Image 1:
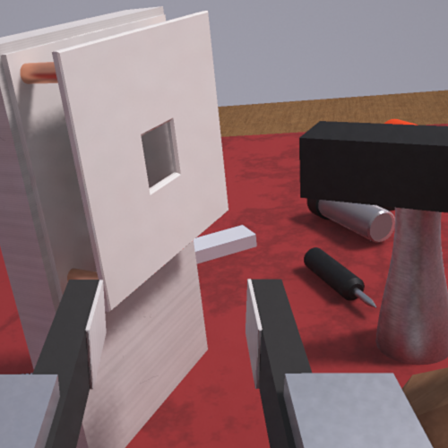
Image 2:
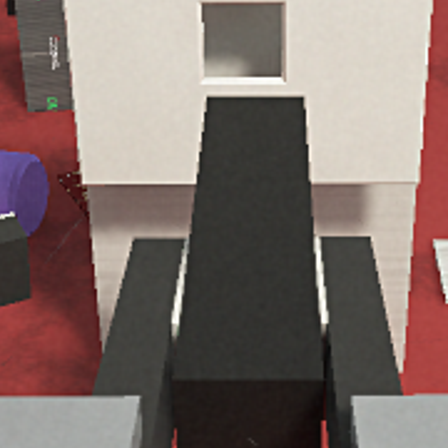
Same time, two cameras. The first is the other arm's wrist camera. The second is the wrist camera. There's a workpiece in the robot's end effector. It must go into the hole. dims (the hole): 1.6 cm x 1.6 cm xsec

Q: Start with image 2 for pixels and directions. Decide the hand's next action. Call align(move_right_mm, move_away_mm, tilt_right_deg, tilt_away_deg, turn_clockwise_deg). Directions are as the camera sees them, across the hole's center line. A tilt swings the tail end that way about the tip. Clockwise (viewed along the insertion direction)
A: align(-3.2, -0.1, 0, -2, 0)
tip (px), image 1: [310, 158]
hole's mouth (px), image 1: [161, 155]
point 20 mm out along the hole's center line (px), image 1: [223, 158]
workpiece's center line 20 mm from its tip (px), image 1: [389, 164]
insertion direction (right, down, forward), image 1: [-0.87, -0.10, 0.49]
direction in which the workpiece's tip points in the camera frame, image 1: [-0.87, -0.13, 0.48]
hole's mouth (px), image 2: [242, 43]
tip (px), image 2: [256, 139]
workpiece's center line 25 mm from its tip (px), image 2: [254, 220]
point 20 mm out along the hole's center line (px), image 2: [239, 82]
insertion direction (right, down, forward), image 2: [-0.01, -0.47, 0.88]
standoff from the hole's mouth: 43.5 mm
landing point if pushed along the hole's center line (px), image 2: [258, 44]
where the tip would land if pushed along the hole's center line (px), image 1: [167, 153]
